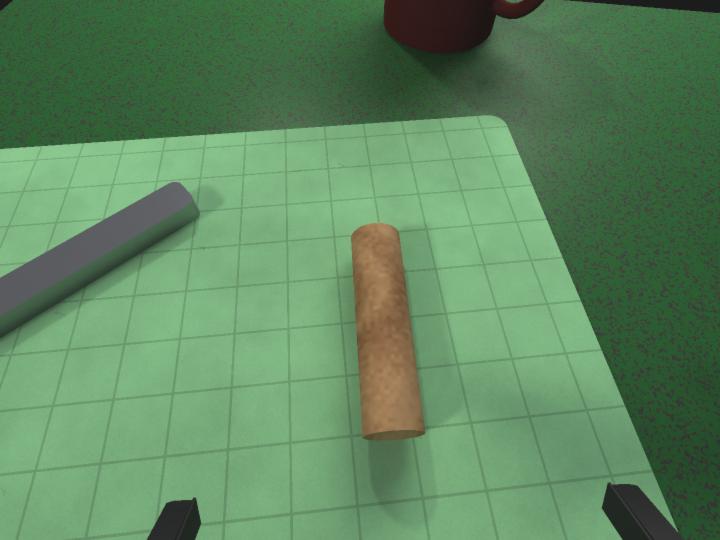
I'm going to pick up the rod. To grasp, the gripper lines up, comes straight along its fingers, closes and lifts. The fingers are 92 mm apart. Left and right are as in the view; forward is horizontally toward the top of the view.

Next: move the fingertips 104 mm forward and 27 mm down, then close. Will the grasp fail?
Yes.
